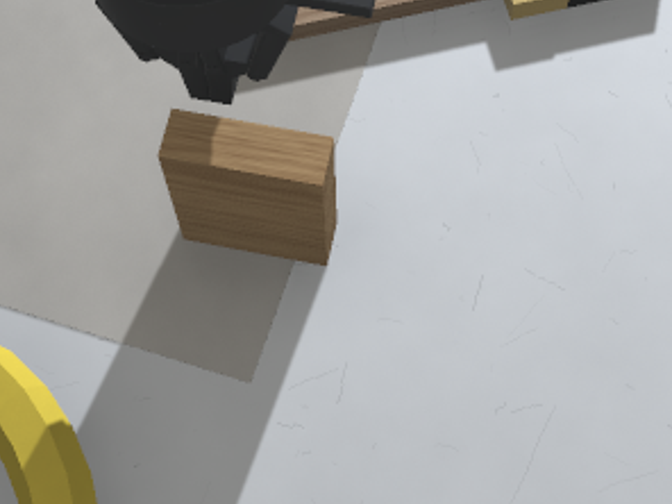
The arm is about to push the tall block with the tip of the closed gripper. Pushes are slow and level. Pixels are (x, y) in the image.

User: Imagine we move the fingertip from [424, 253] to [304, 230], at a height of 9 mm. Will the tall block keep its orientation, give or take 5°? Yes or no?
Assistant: Yes
